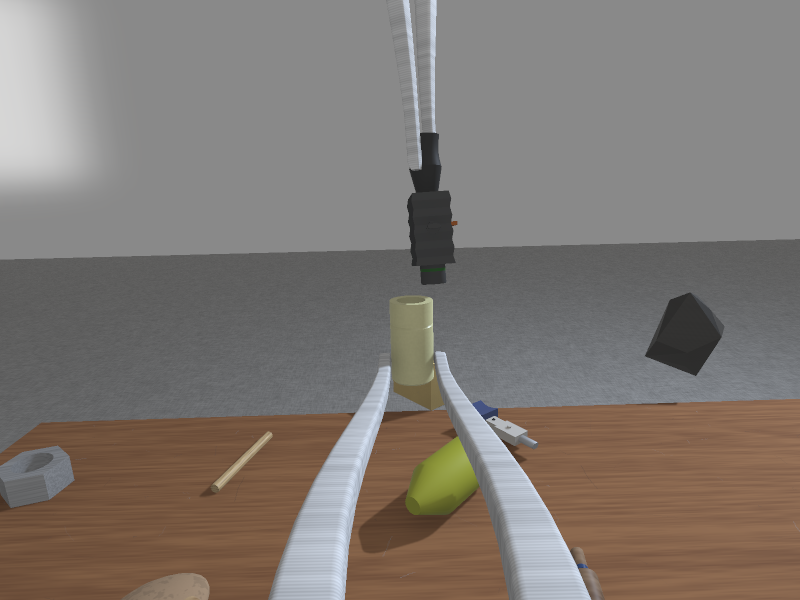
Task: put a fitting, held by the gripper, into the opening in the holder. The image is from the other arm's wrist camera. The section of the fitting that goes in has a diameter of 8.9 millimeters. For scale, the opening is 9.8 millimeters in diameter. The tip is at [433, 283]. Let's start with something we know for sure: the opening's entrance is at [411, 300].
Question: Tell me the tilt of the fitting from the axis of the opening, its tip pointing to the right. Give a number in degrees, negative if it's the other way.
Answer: +3.3
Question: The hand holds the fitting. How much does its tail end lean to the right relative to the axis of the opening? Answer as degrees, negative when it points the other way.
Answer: -3.3
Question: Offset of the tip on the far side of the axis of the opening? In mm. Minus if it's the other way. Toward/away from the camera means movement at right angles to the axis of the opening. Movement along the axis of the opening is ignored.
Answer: +8.8
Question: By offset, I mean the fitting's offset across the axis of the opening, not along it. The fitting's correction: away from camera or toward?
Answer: Toward the camera.
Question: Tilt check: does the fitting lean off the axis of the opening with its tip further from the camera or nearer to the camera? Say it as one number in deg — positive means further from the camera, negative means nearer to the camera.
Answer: -8.3
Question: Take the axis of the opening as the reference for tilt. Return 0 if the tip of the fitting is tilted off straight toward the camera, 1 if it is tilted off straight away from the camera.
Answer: 0
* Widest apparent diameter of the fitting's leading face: 24 px
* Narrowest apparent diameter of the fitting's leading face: 1 px
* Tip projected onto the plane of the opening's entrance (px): [433, 294]
